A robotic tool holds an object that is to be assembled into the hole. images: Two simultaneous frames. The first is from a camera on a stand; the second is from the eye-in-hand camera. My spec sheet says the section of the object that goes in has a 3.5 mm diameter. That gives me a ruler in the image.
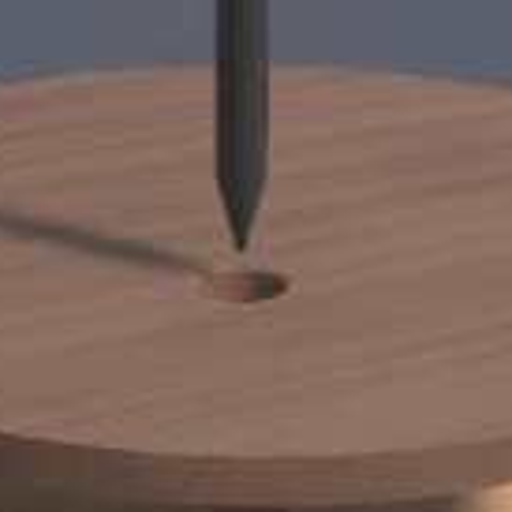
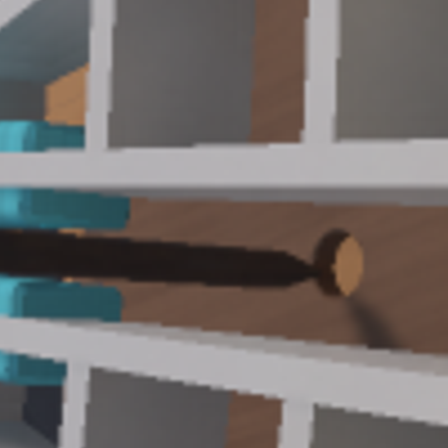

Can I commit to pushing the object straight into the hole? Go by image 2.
Yes. It's lined up and straight, so slide it straight in.
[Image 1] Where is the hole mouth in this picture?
(240, 283)
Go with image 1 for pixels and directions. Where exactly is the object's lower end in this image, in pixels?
(240, 251)
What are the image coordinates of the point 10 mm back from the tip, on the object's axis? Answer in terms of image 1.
(241, 104)
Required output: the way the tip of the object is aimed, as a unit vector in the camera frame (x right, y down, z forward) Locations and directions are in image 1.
[-0.01, 0.84, 0.55]
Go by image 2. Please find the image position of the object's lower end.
(320, 272)
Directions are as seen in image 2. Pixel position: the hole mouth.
(336, 265)
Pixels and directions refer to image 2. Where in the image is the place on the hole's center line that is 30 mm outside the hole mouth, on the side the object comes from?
(91, 247)
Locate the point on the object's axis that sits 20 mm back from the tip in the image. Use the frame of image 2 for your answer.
(162, 262)
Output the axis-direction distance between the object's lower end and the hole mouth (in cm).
0.20
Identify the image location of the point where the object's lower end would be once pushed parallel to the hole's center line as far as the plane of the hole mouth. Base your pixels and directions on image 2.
(334, 273)
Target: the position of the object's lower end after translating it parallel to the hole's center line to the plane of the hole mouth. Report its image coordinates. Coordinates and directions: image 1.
(240, 278)
